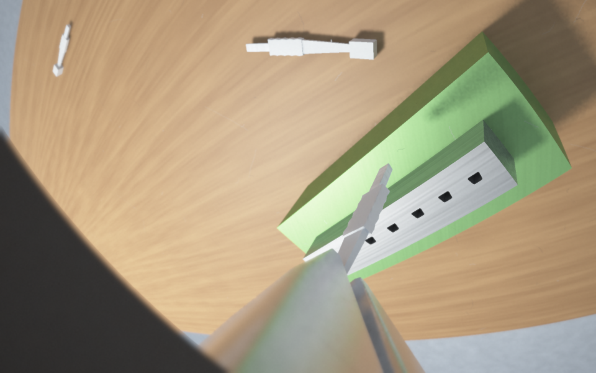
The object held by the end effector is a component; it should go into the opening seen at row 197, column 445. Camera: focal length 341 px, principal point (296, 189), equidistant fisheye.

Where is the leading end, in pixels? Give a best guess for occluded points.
(386, 168)

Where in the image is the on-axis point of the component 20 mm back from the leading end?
(370, 204)

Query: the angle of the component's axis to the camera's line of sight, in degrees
35

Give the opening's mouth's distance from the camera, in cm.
12.6 cm

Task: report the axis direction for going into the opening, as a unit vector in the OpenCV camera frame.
[0.43, -0.57, 0.70]

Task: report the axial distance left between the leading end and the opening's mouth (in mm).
4.0

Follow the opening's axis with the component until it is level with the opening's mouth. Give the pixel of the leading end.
(389, 162)

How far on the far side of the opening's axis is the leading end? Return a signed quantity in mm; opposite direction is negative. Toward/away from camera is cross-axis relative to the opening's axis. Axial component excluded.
-7.2
